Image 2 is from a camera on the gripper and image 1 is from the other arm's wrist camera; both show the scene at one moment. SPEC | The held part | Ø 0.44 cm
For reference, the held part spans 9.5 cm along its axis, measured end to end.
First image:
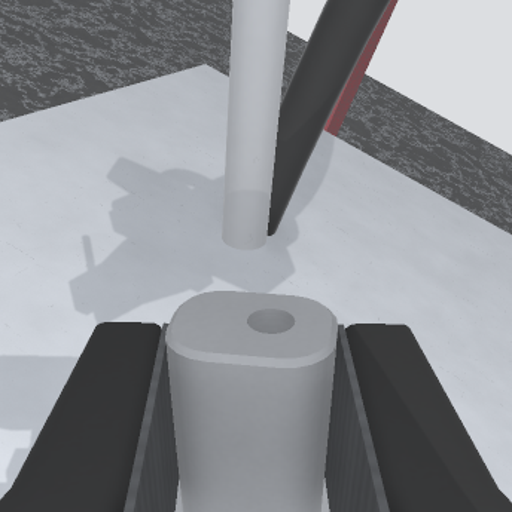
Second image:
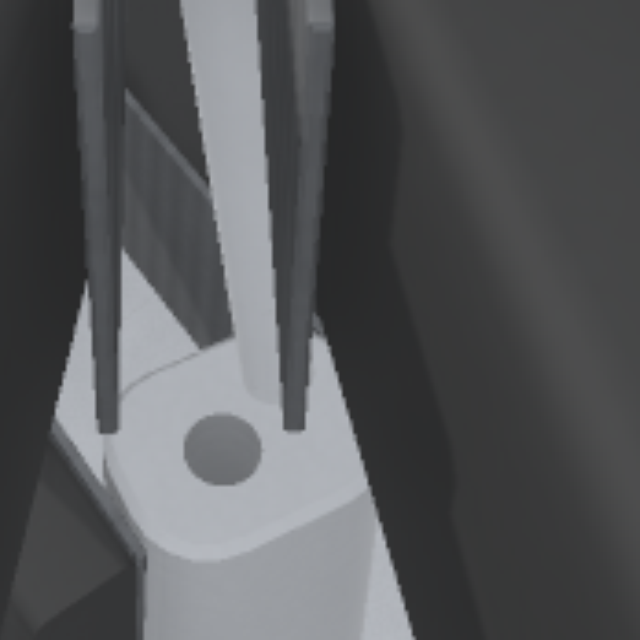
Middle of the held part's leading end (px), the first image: (244, 238)
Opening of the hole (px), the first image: (271, 320)
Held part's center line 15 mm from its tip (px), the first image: (256, 75)
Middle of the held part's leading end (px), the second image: (277, 372)
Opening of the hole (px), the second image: (222, 449)
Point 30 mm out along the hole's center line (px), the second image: (229, 140)
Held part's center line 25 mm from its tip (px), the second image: (237, 88)
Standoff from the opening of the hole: 8.4 mm
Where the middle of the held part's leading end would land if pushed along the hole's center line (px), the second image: (273, 447)
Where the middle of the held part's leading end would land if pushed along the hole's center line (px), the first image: (245, 312)
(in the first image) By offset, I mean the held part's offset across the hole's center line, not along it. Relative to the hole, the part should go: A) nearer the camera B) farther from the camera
A
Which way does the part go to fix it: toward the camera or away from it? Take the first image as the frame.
Toward the camera, 1.7 mm.
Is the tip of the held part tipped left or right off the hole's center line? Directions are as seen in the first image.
Left
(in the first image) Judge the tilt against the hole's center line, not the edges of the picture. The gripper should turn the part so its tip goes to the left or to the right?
So the tip goes to the right.
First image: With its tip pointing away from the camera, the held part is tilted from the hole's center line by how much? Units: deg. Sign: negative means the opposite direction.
5
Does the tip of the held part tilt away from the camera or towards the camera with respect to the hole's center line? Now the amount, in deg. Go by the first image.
Away, 5°
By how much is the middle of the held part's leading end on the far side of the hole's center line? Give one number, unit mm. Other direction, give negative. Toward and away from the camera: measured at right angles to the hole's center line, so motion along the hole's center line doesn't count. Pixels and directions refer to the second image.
0.3
